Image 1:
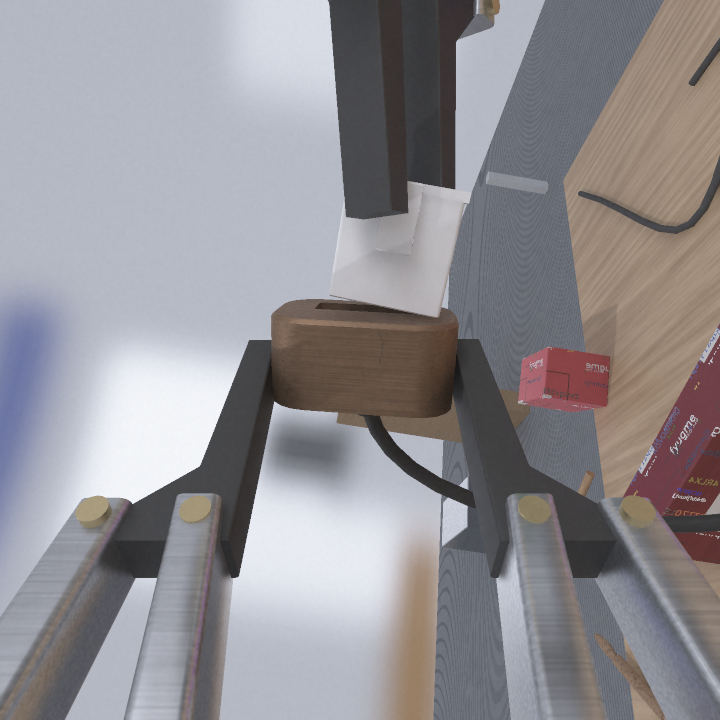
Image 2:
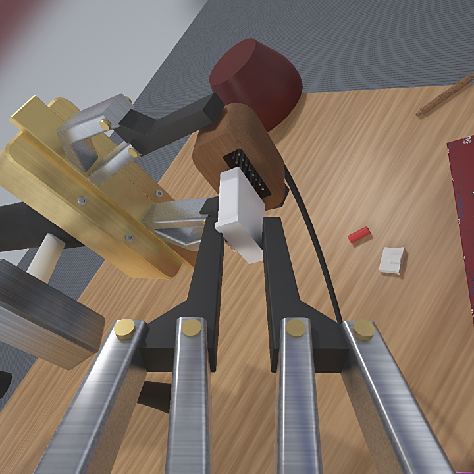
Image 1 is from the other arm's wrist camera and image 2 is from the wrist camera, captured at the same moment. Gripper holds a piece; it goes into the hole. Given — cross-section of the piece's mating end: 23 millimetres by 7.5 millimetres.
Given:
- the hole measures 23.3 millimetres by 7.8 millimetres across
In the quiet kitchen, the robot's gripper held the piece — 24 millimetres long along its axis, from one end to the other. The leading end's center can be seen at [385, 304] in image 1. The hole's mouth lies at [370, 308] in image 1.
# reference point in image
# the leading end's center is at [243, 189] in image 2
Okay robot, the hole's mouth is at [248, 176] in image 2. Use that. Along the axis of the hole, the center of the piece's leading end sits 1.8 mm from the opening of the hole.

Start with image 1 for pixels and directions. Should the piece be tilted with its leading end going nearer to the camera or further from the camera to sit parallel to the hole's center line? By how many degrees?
0°
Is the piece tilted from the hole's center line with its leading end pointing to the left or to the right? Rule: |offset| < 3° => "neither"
Left
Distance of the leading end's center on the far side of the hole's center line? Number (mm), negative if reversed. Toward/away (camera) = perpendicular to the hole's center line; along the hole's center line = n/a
-4.0
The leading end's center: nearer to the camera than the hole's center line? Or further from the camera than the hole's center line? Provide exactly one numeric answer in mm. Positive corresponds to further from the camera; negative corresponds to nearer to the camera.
-4.0
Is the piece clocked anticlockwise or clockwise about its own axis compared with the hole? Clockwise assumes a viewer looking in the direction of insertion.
Clockwise
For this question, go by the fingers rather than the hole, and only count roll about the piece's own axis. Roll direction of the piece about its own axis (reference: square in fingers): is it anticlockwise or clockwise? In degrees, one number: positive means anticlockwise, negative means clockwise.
27
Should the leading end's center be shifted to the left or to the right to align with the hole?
Left
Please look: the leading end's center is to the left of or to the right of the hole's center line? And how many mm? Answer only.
Right, 3.1 mm
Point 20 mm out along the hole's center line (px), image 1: [373, 212]
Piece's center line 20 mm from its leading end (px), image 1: [404, 205]
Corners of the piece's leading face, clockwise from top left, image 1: [327, 295], [336, 290], [439, 312], [438, 319]
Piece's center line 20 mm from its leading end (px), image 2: [243, 233]
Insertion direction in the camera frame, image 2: [0.09, -0.74, 0.67]
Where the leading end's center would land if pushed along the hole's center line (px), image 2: [244, 186]
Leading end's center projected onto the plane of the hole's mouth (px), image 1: [384, 312]
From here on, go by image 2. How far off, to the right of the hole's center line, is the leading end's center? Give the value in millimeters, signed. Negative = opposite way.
-1.1
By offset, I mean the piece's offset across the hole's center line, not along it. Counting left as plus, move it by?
-1.1 mm
